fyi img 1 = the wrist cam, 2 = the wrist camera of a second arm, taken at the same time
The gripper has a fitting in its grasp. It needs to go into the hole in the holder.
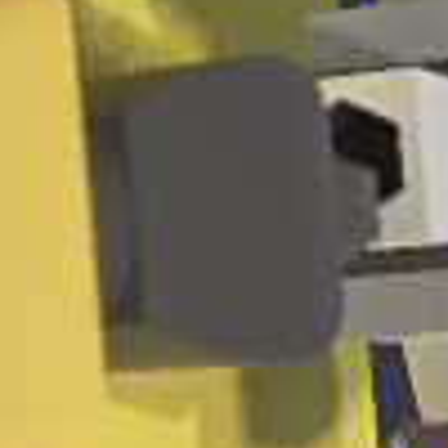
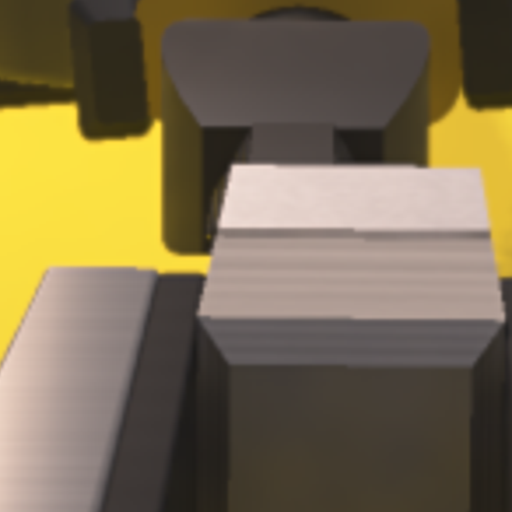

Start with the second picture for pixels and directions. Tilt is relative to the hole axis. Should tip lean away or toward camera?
away
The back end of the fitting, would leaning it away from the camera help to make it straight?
No
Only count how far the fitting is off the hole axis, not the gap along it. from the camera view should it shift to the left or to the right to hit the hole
to the right
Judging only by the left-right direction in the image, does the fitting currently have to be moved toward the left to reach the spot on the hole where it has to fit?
No
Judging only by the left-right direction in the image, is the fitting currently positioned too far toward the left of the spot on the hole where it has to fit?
Yes
